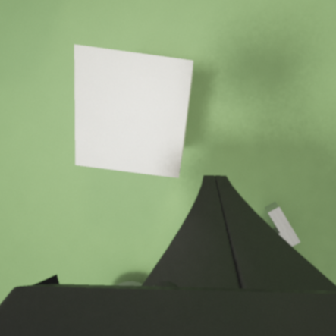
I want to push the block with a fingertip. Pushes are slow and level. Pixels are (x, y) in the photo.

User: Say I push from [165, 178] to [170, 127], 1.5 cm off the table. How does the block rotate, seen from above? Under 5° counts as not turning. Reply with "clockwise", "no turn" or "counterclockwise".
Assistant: counterclockwise
